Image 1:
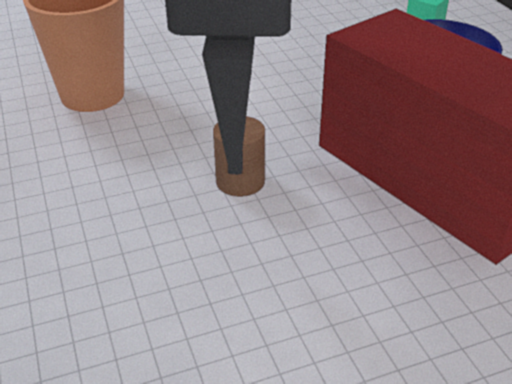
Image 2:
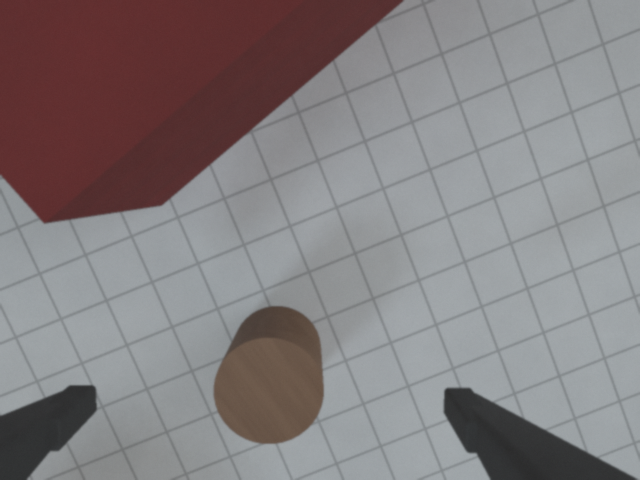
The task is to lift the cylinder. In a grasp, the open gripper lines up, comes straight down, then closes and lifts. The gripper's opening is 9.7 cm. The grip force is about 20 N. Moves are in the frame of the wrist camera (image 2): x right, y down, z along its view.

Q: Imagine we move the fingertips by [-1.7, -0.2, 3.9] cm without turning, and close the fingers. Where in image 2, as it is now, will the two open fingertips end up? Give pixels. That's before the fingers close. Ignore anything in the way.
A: [96, 359] and [370, 361]

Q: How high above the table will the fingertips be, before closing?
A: 1.1 cm

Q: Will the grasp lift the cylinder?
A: Yes
